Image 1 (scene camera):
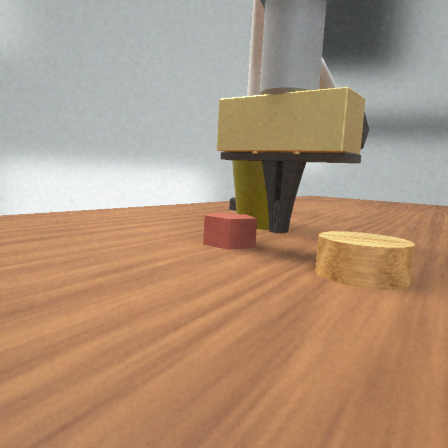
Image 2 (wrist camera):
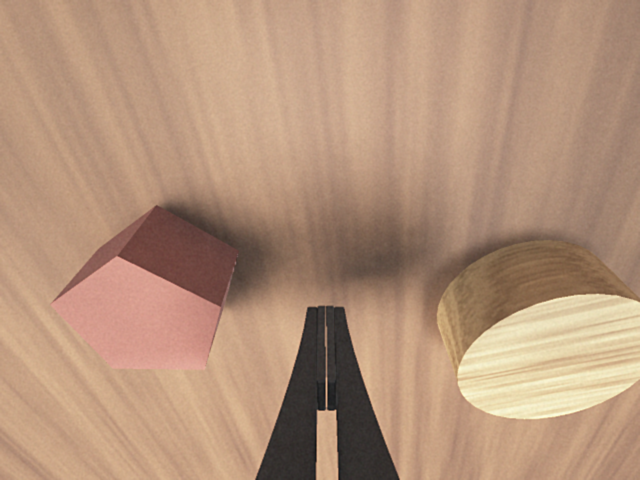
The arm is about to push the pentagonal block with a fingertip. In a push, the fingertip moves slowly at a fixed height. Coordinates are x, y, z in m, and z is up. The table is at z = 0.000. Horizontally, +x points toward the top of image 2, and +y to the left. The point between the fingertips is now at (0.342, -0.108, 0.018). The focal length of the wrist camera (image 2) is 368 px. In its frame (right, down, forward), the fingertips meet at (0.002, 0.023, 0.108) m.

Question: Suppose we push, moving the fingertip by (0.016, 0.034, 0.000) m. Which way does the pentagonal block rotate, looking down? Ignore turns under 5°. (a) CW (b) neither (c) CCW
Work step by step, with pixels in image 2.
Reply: The push goes from (325, 319) to (199, 278).
In image 2, it goes mostly left.
The center of mass is at (159, 293). Projected to the push's height, it's at (152, 306).
The push's line passes above the center of mass.
Pushing left, above the center of mass, turns it counterclockwise.
Answer: c
